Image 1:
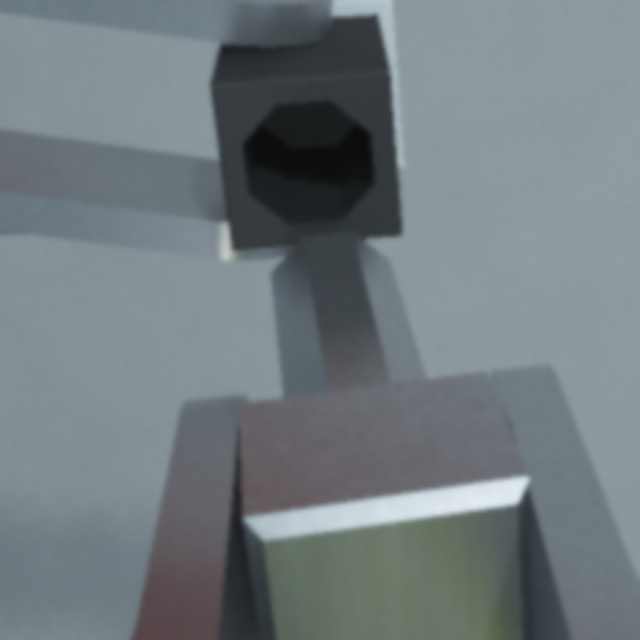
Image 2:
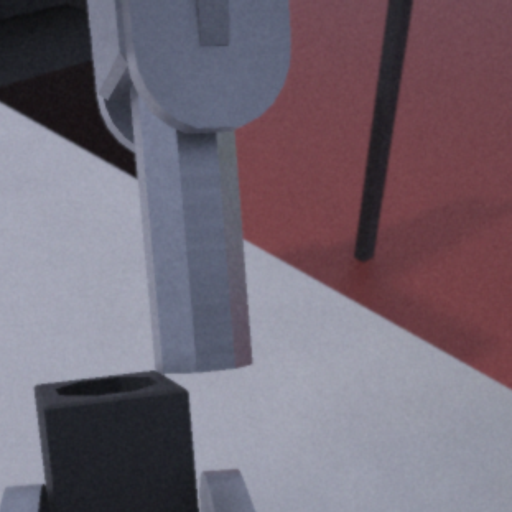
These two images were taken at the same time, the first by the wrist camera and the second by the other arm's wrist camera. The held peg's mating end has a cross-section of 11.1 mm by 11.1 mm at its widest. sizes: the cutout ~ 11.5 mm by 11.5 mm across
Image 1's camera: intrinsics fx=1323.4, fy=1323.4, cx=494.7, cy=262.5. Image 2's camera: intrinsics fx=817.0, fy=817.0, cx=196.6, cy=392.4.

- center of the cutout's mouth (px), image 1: [309, 163]
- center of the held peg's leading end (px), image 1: [332, 288]
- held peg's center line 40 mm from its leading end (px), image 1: [383, 536]
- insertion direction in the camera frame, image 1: [-0.13, -0.39, 0.91]
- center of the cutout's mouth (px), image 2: [106, 385]
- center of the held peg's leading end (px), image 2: [203, 368]
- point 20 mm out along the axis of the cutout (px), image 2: [88, 211]
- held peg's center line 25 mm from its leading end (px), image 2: [185, 157]
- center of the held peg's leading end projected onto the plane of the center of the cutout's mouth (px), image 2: [204, 372]
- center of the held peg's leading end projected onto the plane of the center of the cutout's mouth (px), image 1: [332, 286]

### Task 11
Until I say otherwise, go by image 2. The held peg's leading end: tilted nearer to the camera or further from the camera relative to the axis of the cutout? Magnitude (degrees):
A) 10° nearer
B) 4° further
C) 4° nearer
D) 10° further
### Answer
C

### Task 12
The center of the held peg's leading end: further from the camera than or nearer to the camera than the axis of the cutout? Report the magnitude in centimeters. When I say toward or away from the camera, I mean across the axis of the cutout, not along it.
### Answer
further, 0.33 cm
